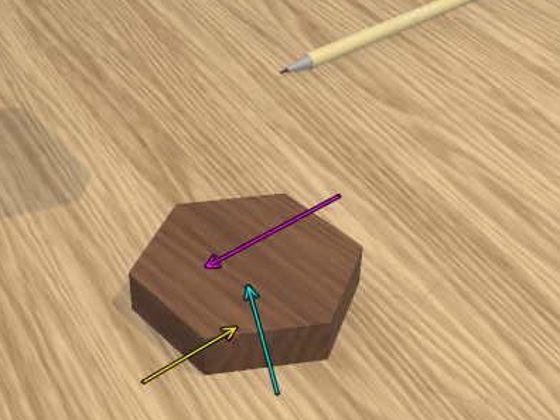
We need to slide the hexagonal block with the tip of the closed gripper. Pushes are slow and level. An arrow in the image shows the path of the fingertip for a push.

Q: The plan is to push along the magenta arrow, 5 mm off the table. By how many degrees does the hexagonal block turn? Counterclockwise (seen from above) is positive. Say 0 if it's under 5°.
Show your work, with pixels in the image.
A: The push goes from (338, 196) to (206, 266).
In the image, it goes mostly left.
The center of mass is at (247, 277). Projected to the push's height, it's at (247, 284).
The push's line passes above the center of mass.
Pushing left, above the center of mass, turns it counterclockwise.
Answer: 23
